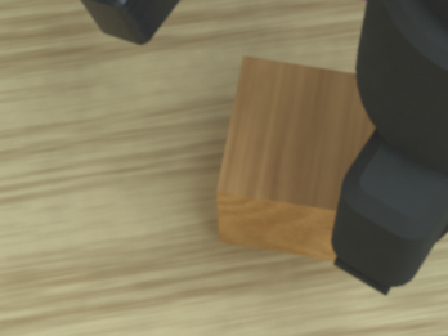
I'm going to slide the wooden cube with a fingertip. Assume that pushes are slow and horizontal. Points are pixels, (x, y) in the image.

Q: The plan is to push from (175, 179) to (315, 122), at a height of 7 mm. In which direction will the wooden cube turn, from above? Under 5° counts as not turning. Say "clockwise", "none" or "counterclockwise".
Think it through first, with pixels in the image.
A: In the image, it goes mostly right.
The center of mass is at (301, 163). Projected to the push's height, it's at (298, 183).
The push's line passes above the center of mass.
Pushing right, above the center of mass, turns it clockwise.
Answer: clockwise
